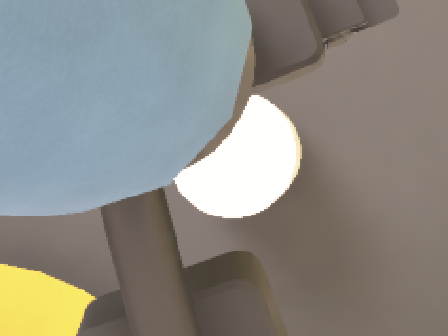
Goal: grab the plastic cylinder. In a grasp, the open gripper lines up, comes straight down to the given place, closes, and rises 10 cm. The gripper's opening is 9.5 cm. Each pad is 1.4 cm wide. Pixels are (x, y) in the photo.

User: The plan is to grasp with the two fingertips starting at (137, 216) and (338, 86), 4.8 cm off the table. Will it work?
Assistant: Yes.
